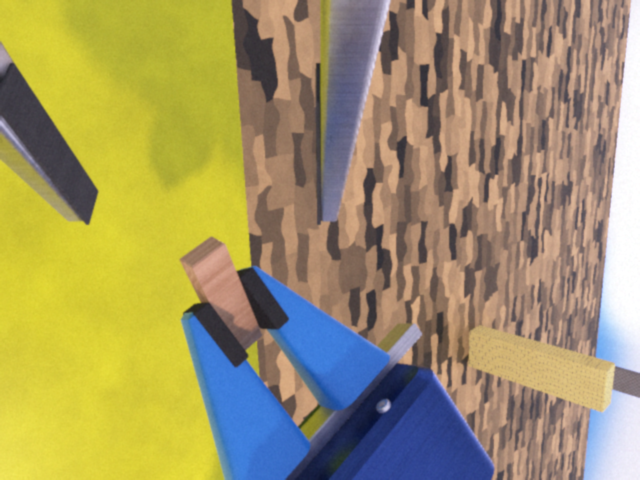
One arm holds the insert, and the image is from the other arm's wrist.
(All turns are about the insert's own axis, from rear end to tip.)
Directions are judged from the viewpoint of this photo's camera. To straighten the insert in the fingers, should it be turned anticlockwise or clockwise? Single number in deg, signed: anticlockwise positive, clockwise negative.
0

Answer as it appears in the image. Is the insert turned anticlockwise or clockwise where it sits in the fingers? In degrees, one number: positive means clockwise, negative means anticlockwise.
0

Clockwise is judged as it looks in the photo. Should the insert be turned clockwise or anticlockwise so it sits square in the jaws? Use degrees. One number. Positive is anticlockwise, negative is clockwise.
0
